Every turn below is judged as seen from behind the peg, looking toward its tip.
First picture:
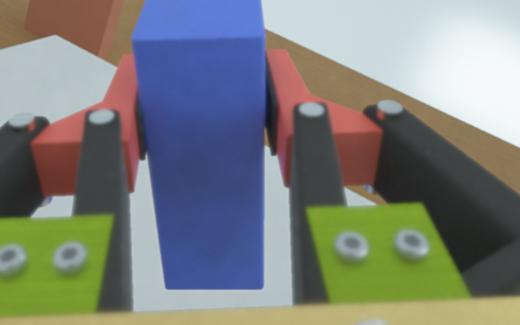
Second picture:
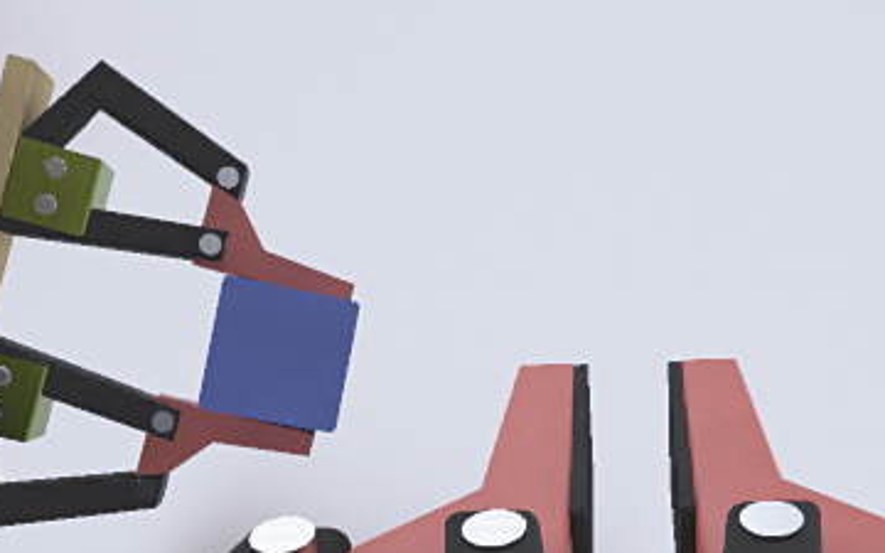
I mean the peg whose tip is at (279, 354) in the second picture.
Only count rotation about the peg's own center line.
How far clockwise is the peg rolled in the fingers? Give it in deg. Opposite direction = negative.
+3.6
